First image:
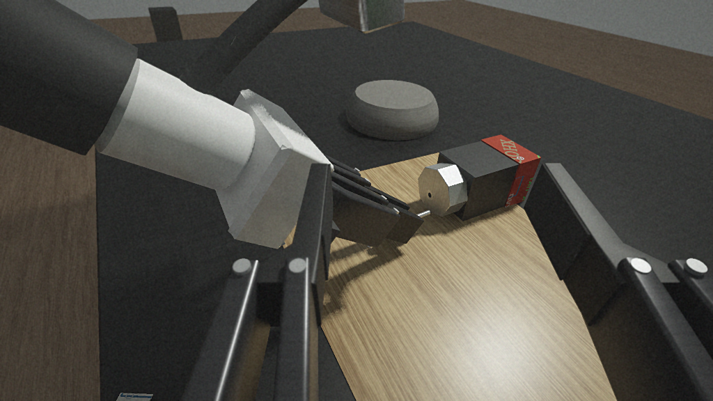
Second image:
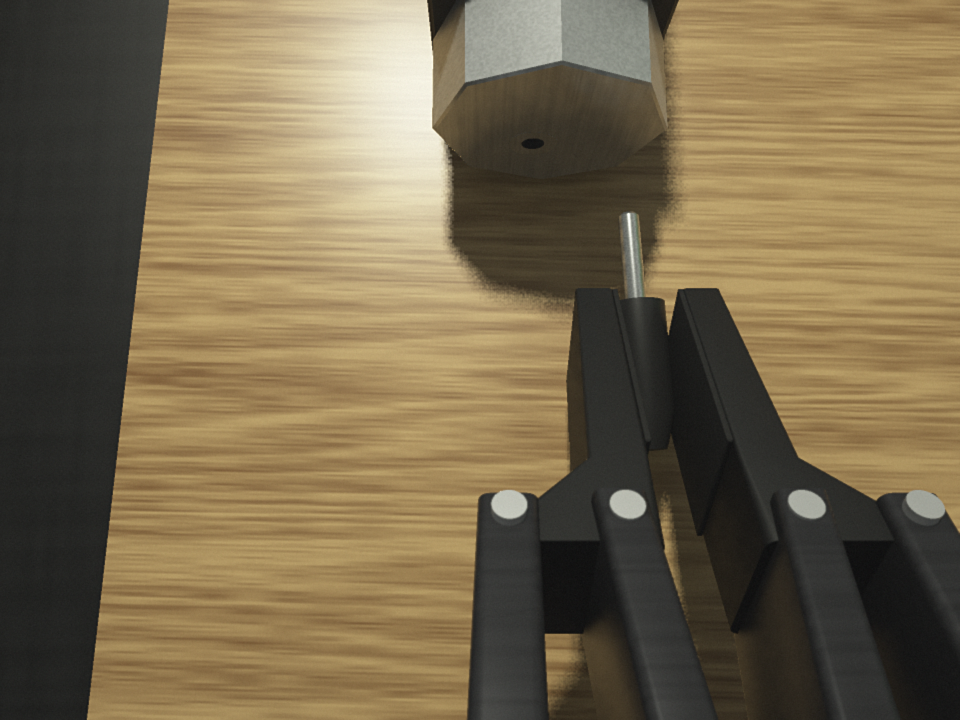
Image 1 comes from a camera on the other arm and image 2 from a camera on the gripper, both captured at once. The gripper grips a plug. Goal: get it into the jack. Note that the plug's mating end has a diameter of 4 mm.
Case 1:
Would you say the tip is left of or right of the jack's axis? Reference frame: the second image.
Right

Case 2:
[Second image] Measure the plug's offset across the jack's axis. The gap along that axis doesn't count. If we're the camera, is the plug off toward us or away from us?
away from us

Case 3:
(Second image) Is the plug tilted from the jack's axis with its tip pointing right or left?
Left

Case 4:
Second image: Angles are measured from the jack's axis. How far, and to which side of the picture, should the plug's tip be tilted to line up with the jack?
3° to the right

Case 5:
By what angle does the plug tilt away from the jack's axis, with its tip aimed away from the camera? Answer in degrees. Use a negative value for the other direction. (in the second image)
-1

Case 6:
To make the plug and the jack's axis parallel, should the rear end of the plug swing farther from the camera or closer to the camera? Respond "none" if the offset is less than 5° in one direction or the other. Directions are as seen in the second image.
none
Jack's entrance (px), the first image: (429, 195)
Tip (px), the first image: (429, 212)
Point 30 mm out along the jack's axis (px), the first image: (401, 204)
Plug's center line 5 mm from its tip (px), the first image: (424, 214)
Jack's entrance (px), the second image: (532, 143)
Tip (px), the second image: (628, 214)
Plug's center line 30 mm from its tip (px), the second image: (641, 366)
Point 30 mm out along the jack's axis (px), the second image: (534, 291)
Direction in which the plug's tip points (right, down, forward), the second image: [-0.05, -0.98, 0.18]
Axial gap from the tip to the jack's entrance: 14.3 mm
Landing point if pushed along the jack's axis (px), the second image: (625, 145)
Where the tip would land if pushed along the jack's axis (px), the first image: (443, 207)
